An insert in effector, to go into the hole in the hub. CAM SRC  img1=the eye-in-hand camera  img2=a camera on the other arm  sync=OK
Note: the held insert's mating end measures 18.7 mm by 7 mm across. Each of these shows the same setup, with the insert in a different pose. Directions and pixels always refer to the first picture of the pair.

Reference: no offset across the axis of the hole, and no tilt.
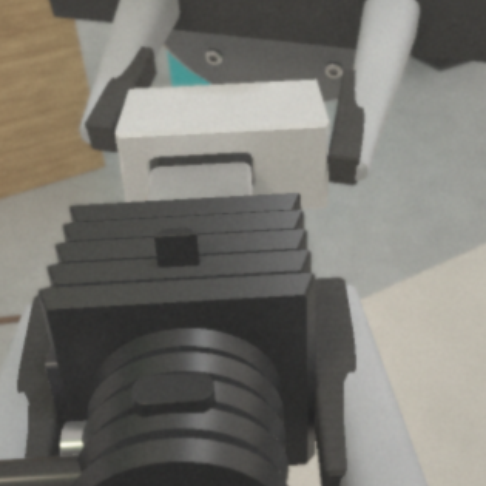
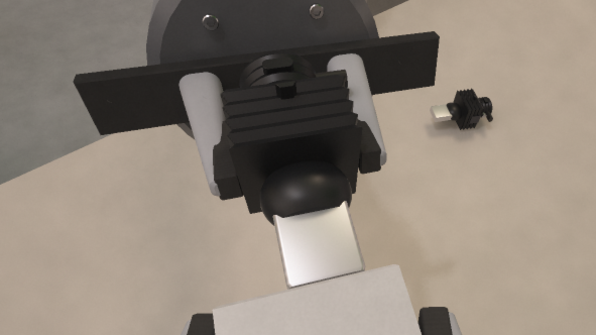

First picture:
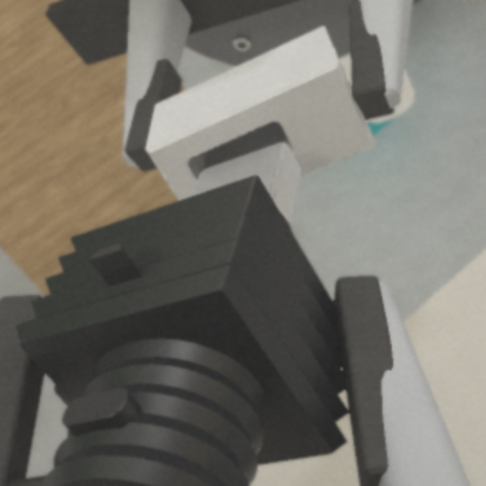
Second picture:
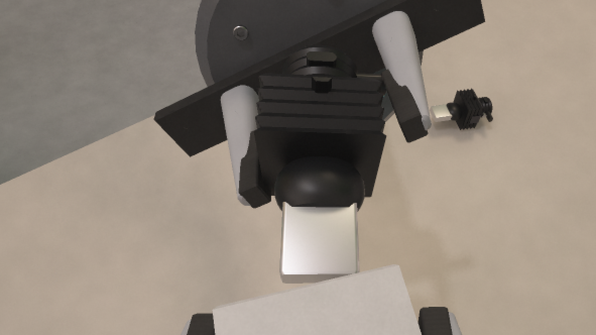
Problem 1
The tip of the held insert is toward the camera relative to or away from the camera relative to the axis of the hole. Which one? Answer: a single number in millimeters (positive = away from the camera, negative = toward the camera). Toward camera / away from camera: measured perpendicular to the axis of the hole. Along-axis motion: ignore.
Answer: 0.4
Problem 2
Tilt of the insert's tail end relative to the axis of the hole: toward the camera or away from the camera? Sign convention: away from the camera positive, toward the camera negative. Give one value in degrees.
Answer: 4

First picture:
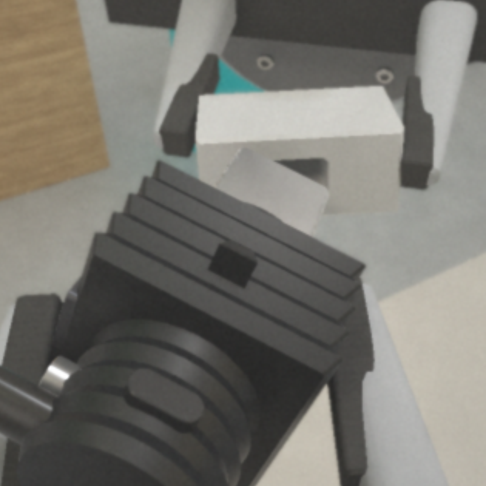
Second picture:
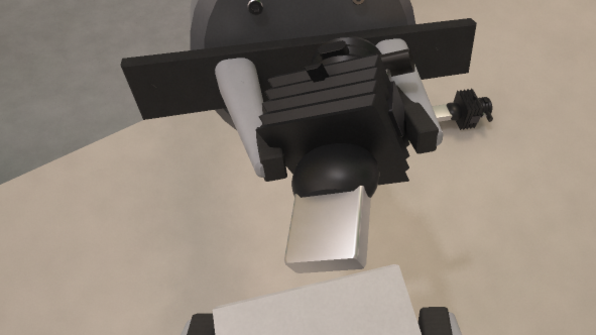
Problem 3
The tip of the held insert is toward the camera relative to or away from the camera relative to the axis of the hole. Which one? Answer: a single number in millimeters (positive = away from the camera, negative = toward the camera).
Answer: -2.8

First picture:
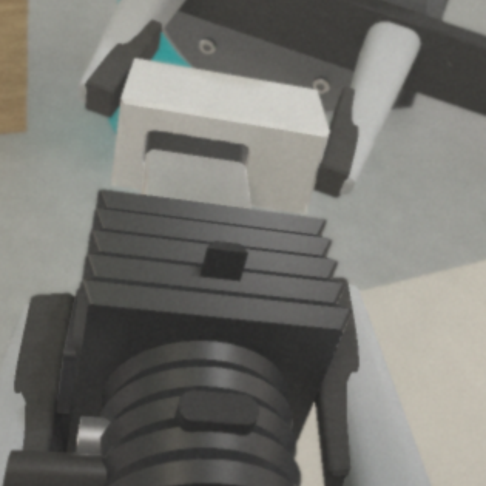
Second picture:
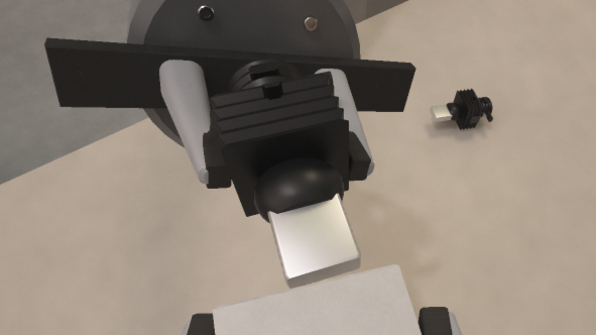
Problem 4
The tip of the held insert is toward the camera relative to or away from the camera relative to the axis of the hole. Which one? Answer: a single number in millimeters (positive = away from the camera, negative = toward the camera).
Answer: 0.4
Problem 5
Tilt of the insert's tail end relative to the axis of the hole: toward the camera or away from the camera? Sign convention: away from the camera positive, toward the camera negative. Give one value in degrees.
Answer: 4

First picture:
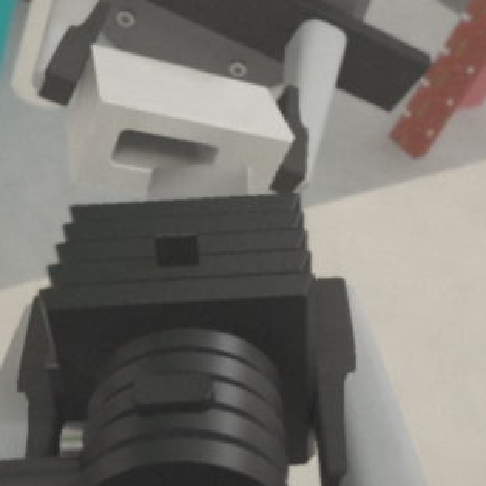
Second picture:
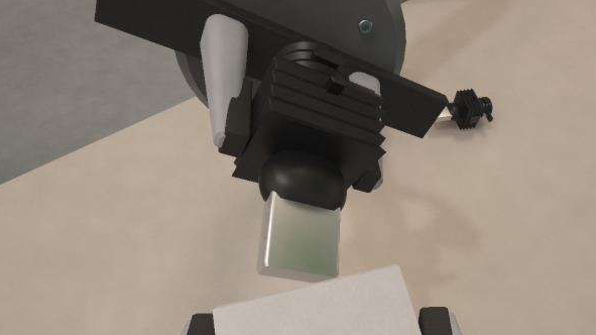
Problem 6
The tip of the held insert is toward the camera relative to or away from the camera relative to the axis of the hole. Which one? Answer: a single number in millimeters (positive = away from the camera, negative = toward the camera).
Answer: 3.7
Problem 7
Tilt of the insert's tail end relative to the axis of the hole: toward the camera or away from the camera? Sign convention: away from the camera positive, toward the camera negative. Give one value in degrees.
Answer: -10

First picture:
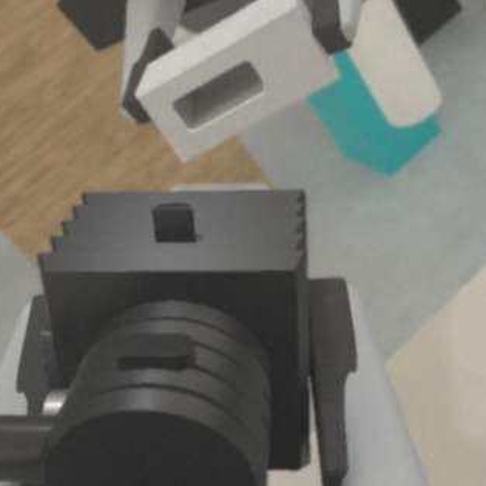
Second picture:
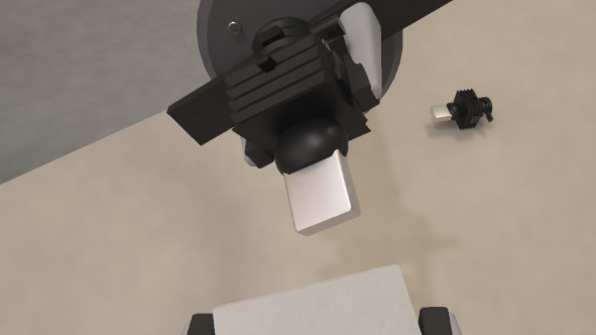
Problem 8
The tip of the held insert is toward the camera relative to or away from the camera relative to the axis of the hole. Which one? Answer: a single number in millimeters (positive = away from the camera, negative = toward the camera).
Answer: 11.9
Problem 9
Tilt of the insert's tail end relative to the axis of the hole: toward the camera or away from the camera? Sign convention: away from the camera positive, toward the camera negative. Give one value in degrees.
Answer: -5
